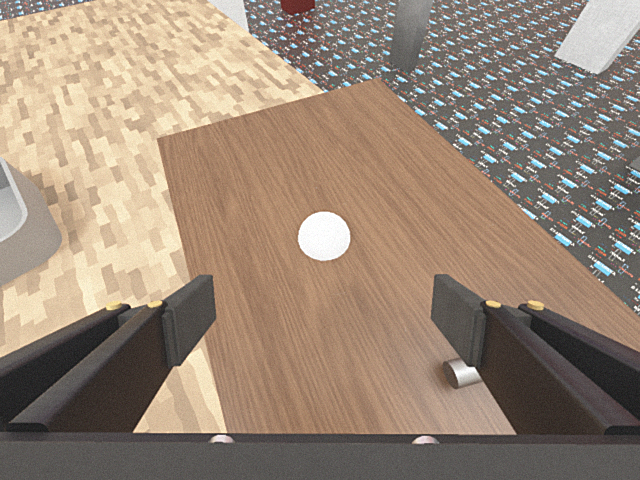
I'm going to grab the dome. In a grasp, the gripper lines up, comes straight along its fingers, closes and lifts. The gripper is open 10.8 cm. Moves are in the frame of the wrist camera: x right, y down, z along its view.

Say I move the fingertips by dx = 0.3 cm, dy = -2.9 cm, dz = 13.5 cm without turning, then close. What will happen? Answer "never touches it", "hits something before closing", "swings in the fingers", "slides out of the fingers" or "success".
slides out of the fingers

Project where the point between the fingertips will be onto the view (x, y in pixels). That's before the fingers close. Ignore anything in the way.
(324, 238)

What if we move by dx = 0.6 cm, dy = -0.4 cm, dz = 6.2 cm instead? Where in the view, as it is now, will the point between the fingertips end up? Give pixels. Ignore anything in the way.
(329, 274)

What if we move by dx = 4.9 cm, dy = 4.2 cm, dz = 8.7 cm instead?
(382, 327)

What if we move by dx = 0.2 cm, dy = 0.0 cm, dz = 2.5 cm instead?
(326, 288)

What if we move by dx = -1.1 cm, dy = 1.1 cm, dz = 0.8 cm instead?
(302, 314)
